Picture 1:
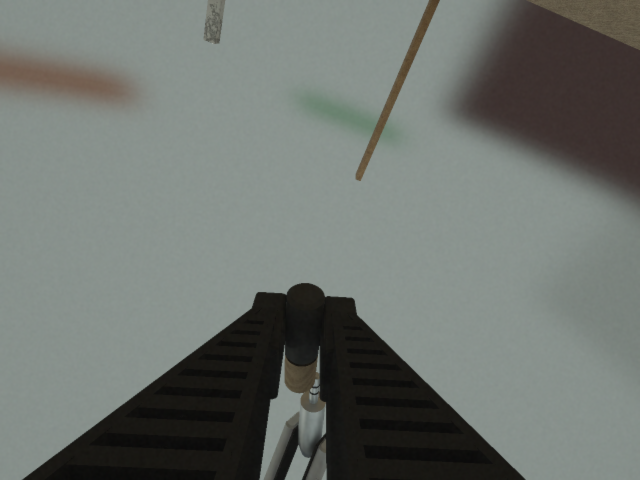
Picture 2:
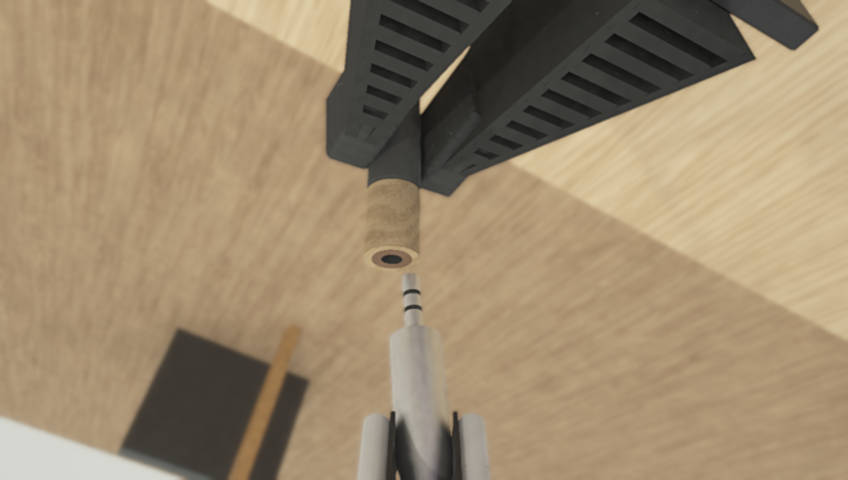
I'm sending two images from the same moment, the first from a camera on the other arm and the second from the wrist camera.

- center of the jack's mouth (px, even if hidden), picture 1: (299, 378)
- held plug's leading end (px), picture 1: (315, 374)
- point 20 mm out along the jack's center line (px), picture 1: (297, 408)
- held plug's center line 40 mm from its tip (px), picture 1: (309, 443)
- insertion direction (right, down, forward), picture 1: [0.08, -0.82, -0.57]
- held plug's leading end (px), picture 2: (410, 275)
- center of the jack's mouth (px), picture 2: (391, 259)
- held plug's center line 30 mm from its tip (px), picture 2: (421, 420)
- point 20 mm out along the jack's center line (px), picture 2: (389, 358)
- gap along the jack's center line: 1 mm
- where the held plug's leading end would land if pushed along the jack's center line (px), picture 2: (410, 271)
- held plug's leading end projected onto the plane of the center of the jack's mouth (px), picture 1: (315, 372)

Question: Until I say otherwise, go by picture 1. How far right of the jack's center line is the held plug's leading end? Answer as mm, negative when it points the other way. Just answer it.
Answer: +6

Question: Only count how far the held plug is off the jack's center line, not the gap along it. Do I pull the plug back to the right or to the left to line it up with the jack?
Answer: left

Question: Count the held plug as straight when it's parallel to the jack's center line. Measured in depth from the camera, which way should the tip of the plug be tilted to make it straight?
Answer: Toward the camera

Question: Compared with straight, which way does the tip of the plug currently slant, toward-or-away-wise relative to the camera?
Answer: Away from the camera

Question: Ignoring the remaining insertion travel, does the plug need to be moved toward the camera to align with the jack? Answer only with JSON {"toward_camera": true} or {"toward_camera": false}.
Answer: {"toward_camera": true}

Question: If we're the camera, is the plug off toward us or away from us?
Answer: away from us

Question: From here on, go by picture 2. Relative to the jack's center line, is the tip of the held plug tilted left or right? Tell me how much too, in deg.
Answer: left, 4 deg
